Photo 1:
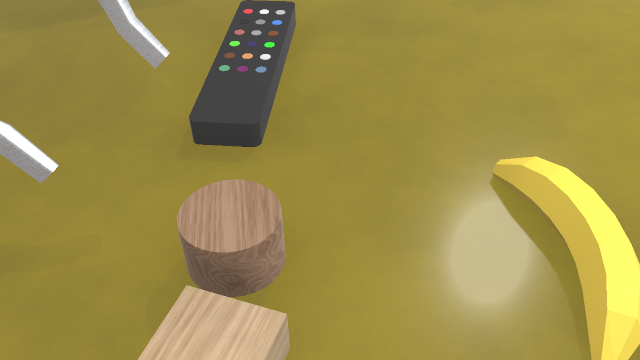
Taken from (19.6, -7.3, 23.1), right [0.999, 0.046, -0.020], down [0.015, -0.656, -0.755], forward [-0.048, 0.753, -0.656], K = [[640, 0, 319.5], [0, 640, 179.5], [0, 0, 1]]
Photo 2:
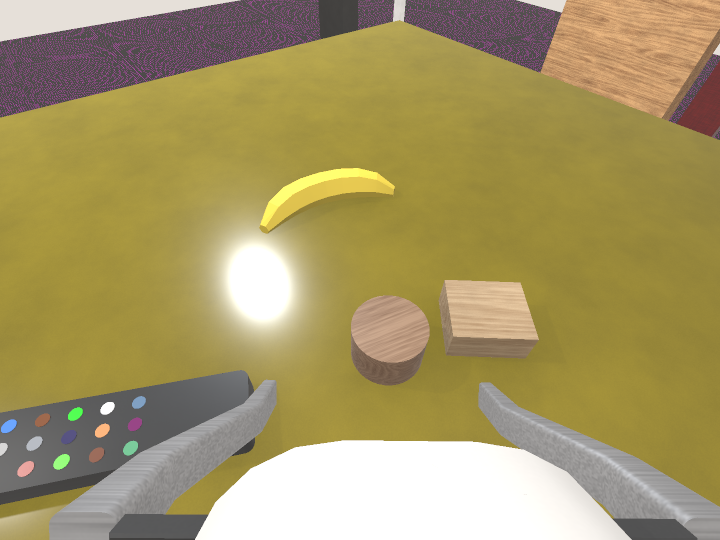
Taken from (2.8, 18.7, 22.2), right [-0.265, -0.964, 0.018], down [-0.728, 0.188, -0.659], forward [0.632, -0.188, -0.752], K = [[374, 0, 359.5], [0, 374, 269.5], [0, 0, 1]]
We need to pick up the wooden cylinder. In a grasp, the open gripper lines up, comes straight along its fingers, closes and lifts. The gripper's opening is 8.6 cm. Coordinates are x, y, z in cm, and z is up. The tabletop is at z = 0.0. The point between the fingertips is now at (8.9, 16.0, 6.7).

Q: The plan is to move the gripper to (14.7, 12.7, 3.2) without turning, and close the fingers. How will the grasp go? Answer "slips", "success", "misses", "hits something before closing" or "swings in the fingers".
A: success

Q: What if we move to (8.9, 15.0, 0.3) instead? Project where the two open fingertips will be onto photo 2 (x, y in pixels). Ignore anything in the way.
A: (312, 434) and (465, 436)

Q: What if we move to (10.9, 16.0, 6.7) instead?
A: (270, 350) and (457, 352)

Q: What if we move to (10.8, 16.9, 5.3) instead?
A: (256, 371) and (433, 374)

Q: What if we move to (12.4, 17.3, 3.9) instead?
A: (252, 358) and (412, 360)
